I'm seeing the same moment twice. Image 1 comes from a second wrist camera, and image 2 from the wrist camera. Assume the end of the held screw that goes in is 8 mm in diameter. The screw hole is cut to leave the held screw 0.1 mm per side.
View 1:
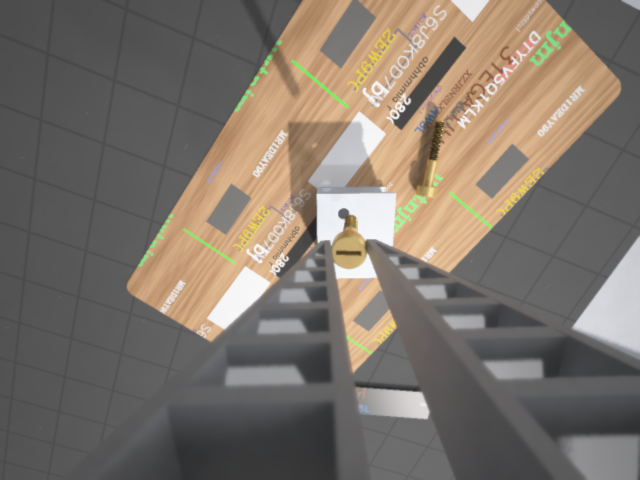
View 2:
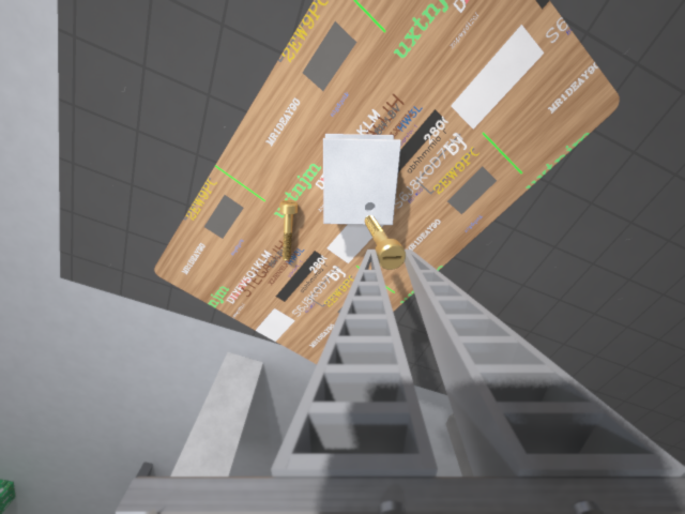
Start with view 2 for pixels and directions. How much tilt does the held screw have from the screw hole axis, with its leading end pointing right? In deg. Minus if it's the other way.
-7
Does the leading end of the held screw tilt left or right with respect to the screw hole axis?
Left
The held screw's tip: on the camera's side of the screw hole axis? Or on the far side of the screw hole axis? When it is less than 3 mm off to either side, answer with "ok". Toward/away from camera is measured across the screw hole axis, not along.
ok
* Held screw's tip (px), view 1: x=351, y=220
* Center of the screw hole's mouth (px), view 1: x=343, y=213
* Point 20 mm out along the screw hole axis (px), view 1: x=346, y=220
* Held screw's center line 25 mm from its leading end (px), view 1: x=350, y=232
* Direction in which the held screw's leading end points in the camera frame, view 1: [0.13, -0.27, 0.95]
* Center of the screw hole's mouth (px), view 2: x=370, y=207
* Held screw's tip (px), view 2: x=369, y=220
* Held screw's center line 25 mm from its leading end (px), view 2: x=378, y=234
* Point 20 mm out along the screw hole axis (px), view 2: x=372, y=216
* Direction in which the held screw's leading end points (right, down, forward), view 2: [-0.13, -0.44, 0.89]
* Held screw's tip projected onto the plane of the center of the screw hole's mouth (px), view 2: x=366, y=208
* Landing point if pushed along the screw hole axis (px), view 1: x=347, y=212
